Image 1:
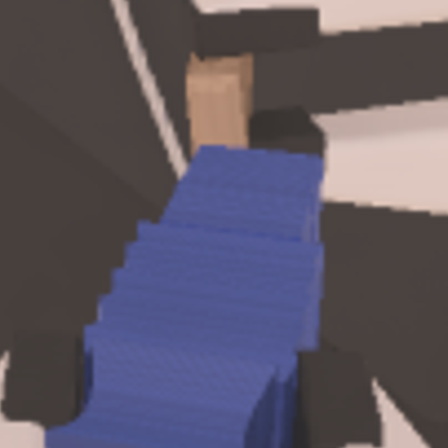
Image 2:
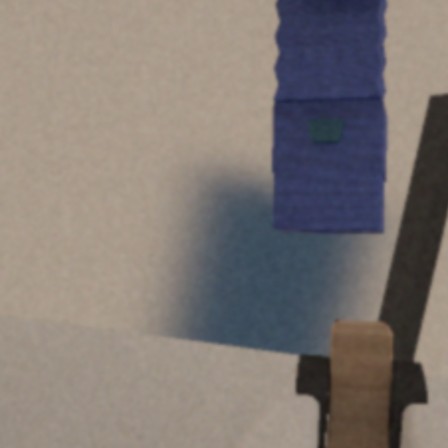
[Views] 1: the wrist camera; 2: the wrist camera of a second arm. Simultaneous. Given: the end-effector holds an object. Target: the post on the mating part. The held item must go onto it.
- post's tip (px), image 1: (215, 123)
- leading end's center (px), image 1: (255, 225)
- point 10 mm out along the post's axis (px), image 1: (213, 144)
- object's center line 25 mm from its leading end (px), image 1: (228, 304)
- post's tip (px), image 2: (361, 322)
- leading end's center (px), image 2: (330, 231)
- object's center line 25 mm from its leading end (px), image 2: (332, 124)
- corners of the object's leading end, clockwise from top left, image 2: (271, 228), (380, 229), (384, 234), (286, 233)
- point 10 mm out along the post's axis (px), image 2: (363, 281)
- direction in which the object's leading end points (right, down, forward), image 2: [-0.03, 1.00, -0.06]
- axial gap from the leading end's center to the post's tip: 21.9 mm
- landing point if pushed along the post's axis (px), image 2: (326, 325)
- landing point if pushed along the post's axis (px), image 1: (258, 170)

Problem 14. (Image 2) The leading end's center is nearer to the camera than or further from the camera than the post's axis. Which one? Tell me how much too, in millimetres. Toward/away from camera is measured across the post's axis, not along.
6.1 mm nearer

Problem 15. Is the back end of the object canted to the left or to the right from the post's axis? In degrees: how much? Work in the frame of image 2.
1° left

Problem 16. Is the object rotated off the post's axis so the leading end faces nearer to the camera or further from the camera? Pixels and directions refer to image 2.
nearer

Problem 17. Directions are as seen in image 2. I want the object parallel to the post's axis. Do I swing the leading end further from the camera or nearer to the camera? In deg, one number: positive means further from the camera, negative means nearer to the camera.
7

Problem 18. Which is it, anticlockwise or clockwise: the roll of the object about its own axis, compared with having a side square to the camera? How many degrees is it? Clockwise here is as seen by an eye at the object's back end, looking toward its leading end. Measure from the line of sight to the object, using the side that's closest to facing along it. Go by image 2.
7° clockwise

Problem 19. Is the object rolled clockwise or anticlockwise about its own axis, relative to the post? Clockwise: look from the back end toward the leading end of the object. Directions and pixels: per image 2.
clockwise

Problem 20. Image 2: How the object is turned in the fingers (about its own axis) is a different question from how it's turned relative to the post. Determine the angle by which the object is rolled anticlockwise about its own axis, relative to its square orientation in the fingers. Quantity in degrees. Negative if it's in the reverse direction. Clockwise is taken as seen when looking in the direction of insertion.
1

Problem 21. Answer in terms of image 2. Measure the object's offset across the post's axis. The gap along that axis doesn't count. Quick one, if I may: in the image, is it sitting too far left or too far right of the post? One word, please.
left

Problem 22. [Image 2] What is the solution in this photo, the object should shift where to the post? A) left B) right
B

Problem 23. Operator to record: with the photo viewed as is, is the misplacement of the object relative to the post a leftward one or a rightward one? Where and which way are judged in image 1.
Rightward

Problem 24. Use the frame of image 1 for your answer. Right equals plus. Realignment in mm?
-7.1 mm
